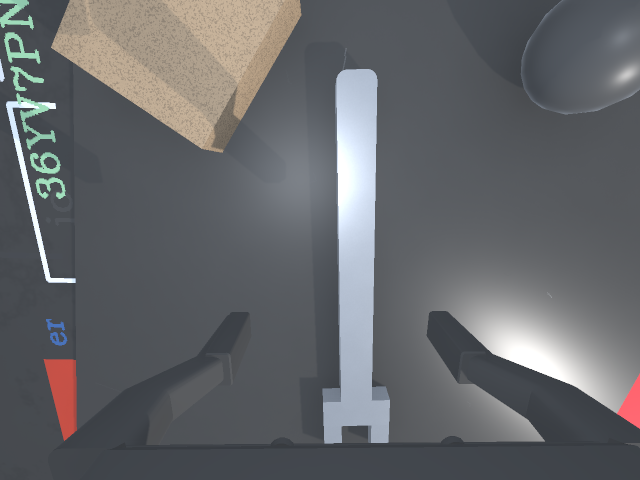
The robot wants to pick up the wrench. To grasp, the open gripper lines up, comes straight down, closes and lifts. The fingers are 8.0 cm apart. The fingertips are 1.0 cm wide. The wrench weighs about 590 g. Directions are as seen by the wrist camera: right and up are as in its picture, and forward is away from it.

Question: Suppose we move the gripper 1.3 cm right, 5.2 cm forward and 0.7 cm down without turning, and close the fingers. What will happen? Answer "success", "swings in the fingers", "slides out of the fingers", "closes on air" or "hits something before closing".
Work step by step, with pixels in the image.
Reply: Open fingertips: [291, 311] and [415, 310]
Their height above the table: 0.9 cm
Way in: clear.
The fingers overlap it by 0.4 cm from their tips.
Width at the pads: 2.0 cm
Once gripped, the pads press on it head-on.
Weight: about 590 g
Center of mass: [355, 309], 0.1 cm horizontally from the middle of where it's gripped
The pads can hold that.
Answer: success
